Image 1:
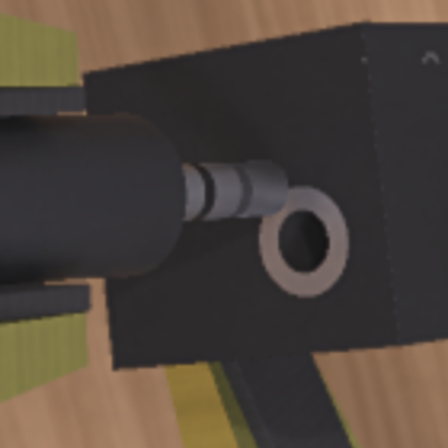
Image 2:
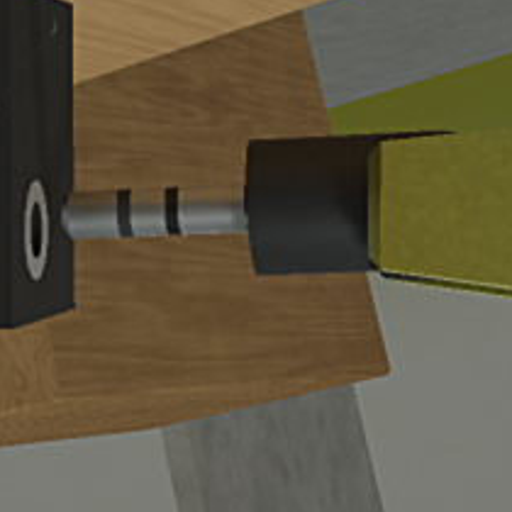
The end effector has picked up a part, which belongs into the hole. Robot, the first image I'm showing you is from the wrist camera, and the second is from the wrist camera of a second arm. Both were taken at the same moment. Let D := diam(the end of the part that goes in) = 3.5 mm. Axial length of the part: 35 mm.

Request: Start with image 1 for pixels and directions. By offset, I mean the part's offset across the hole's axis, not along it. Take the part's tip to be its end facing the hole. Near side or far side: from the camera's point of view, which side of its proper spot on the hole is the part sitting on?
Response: Far side

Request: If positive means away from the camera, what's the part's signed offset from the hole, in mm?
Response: +1 mm

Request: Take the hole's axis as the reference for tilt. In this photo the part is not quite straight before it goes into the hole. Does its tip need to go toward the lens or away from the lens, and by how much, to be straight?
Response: Away from the lens, 2.5°

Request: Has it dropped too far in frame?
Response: No

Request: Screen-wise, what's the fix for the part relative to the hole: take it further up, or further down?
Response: Take it further down on the screen.
